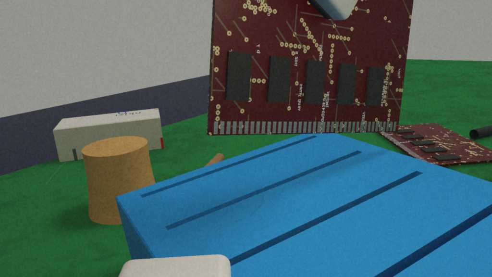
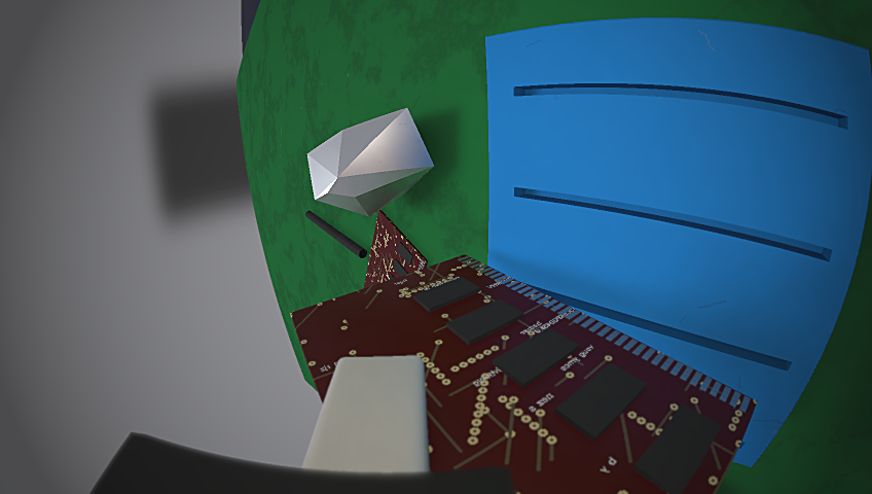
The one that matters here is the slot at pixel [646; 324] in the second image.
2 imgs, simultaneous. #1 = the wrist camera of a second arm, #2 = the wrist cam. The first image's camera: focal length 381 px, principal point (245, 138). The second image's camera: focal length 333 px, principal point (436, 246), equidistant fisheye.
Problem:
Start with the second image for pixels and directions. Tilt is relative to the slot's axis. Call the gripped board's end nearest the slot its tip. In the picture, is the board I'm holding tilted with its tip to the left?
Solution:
No

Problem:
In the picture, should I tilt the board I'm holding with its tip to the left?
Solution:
Yes

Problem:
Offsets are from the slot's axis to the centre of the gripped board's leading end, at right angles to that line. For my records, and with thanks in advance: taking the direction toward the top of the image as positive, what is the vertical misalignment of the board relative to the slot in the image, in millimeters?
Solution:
+6.4 mm

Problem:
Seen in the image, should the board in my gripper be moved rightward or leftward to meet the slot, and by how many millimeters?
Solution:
Rightward, 13.8 mm

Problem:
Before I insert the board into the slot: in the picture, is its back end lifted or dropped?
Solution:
Dropped
